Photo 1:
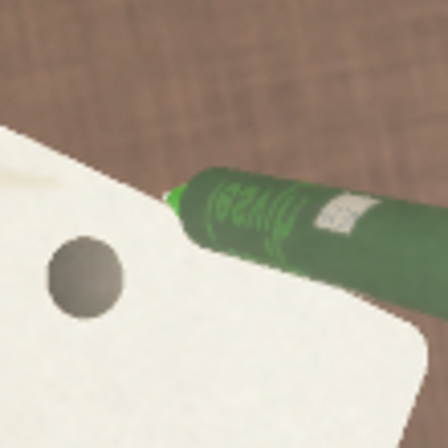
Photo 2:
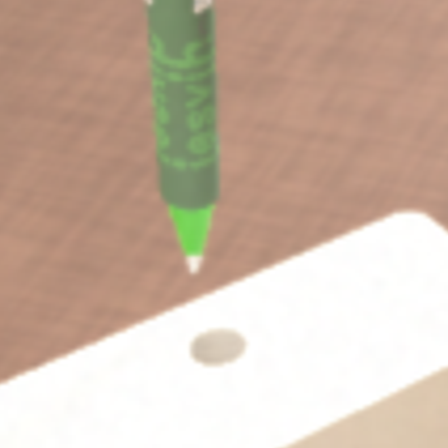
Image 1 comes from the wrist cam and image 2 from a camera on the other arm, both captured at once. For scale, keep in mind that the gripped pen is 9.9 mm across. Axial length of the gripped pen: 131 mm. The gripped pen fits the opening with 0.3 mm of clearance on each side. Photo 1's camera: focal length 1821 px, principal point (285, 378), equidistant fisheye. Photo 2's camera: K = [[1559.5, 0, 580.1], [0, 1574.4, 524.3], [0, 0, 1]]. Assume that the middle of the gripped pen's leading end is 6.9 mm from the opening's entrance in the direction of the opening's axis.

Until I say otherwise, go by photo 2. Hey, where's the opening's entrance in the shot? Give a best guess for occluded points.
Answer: (217, 346)
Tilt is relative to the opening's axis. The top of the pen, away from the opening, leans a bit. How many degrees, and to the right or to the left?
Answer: 6° to the right
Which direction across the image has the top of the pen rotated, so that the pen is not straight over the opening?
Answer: Right
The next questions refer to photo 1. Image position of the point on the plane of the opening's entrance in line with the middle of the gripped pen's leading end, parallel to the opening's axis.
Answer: (147, 200)
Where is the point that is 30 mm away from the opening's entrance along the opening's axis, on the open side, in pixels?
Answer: (169, 272)
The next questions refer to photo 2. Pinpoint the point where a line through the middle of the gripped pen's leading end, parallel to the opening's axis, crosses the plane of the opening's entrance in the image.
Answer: (200, 301)
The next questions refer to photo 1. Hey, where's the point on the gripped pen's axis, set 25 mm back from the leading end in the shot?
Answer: (242, 214)
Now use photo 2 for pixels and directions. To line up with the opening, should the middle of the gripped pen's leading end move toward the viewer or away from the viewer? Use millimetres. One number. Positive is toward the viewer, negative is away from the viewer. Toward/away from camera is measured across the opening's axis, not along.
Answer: 13.1
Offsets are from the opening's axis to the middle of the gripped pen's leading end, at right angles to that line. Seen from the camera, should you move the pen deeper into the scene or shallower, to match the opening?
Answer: Shallower
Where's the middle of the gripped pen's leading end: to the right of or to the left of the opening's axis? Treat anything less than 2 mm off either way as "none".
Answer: none
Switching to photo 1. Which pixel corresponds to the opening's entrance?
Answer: (85, 277)
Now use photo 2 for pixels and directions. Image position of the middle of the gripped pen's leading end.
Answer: (194, 270)
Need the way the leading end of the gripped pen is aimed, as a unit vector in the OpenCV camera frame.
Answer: [-0.15, 0.63, 0.76]
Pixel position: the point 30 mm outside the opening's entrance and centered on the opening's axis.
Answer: (190, 200)
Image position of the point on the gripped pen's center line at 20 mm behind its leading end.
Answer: (189, 178)
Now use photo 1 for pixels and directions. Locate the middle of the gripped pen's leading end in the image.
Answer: (166, 196)
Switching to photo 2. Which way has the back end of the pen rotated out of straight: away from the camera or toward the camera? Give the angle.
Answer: Toward the camera, 6°
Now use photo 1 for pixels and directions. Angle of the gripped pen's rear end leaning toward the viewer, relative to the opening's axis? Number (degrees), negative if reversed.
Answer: 1
